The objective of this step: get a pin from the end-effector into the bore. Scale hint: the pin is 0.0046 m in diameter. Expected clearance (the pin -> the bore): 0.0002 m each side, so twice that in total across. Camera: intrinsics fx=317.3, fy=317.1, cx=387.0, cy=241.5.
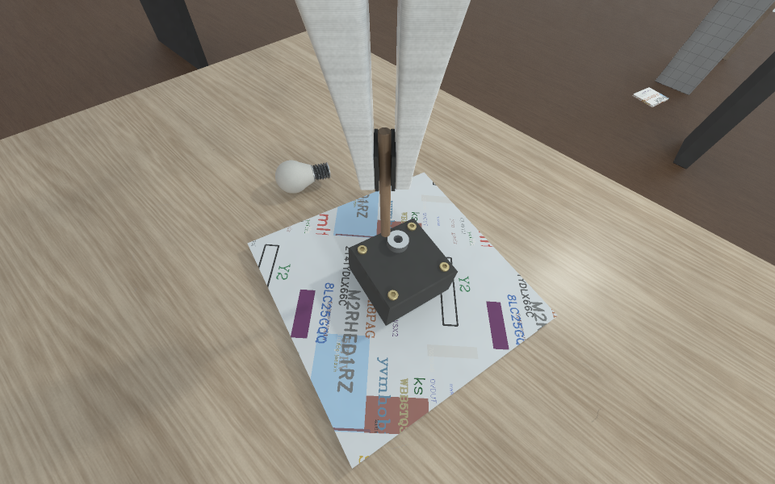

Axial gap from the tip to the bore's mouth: 13 mm
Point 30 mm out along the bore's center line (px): (405, 202)
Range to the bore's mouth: 17.2 cm
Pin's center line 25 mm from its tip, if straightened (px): (390, 199)
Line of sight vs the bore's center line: 36 degrees
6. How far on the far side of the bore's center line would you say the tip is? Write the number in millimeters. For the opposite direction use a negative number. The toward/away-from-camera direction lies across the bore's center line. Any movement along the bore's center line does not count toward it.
-7
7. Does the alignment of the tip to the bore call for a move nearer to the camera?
No
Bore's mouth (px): (398, 239)
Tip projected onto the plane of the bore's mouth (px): (383, 247)
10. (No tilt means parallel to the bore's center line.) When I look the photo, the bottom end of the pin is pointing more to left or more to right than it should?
right
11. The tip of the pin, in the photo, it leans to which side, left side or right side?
right
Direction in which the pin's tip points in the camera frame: [0.00, 0.57, 0.82]
